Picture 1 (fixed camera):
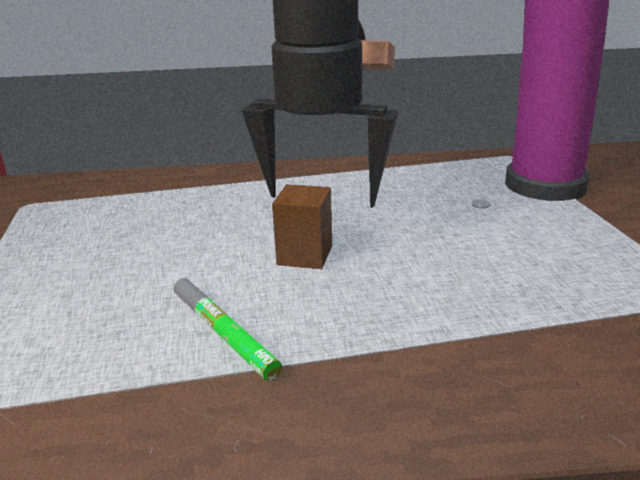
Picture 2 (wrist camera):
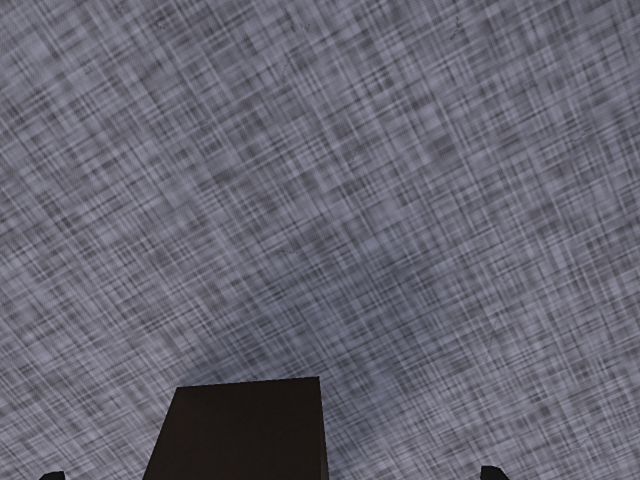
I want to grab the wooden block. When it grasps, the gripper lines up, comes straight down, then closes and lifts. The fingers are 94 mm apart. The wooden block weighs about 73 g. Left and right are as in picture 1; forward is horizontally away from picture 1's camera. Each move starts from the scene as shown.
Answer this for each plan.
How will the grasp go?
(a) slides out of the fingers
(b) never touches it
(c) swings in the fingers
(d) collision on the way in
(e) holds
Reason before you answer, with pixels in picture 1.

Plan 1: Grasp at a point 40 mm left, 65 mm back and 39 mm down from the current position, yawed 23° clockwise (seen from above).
Open fingertips: (241, 258) and (318, 292)
Their height above the table: 5 mm
Way in: clear.
Between the pads: nothing. They close 14 mm to the side of it.
Answer: b

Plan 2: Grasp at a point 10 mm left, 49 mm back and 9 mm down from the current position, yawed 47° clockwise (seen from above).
Open fingertips: (290, 214) and (334, 258)
Their height above the table: 35 mm
Way in: a finger hits the wooden block at (290, 187).
Answer: d

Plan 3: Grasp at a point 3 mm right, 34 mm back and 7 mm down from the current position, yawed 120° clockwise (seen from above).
Open fingertips: (284, 242) and (361, 208)
Their height above the table: 37 mm
Way in: clear.
The fingers overlap it by 25 mm from their tips.
They meet a corner or a slope.
That's too steep for friction to hold.
Answer: a
